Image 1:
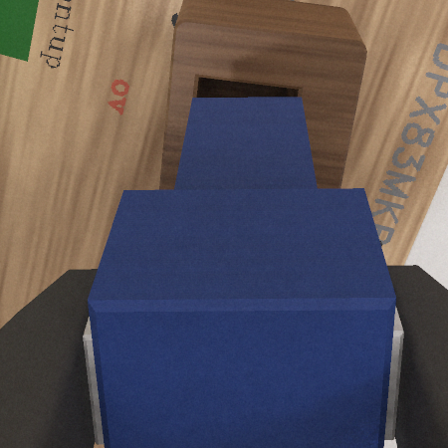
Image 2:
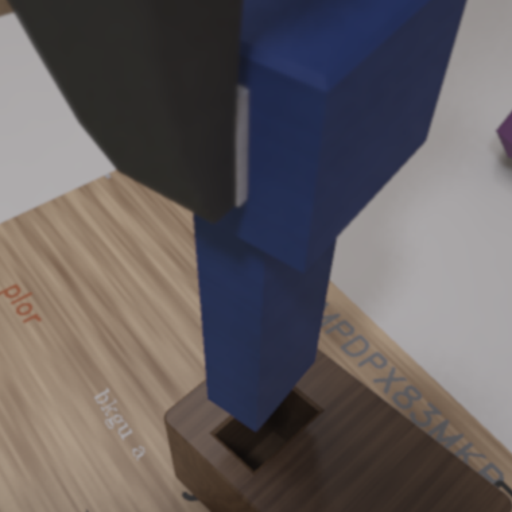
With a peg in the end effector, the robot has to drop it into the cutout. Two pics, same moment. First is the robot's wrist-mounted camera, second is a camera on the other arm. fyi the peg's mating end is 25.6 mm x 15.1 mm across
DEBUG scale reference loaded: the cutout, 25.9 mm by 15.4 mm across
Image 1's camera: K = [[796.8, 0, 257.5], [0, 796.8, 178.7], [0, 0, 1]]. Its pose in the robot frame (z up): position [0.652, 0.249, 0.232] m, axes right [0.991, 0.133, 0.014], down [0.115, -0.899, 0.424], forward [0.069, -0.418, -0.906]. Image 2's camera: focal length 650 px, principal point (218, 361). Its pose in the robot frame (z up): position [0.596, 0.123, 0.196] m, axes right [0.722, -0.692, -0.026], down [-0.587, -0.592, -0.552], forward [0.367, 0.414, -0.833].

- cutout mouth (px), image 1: (245, 112)
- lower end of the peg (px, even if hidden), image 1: (247, 126)
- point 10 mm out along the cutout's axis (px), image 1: (245, 126)
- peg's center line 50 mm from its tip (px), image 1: (246, 227)
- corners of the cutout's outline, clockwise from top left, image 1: (198, 78), (298, 90), (289, 145), (192, 133)
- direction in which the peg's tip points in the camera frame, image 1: [-0.01, -0.43, 0.90]
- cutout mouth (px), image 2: (267, 421)
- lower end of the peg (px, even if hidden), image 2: (262, 381)
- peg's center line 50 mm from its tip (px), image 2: (269, 245)
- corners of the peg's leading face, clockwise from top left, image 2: (268, 337), (311, 363), (255, 430), (211, 400)
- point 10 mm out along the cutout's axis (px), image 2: (268, 403)
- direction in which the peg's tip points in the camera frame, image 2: [0.03, 0.55, 0.84]
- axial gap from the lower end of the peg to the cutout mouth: 17.4 mm
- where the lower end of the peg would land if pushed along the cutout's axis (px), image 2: (260, 414)
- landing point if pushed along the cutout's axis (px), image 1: (247, 101)
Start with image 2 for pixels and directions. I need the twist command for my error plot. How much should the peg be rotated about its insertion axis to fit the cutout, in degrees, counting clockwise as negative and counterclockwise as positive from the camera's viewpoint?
-8°
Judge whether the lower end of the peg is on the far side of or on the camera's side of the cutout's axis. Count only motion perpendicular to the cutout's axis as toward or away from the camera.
far side
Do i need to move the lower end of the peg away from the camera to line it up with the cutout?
no
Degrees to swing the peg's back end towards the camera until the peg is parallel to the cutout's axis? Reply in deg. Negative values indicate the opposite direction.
0
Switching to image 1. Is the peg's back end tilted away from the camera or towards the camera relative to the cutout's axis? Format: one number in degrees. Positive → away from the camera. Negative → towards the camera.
0
